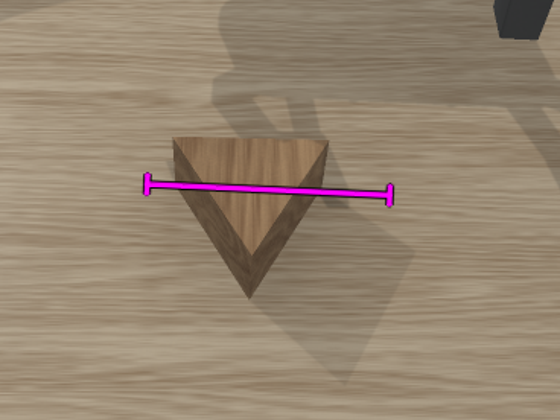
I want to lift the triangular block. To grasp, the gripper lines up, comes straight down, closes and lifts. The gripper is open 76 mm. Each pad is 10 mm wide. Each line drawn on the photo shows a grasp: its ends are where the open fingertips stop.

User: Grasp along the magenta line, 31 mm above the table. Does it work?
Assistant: No.
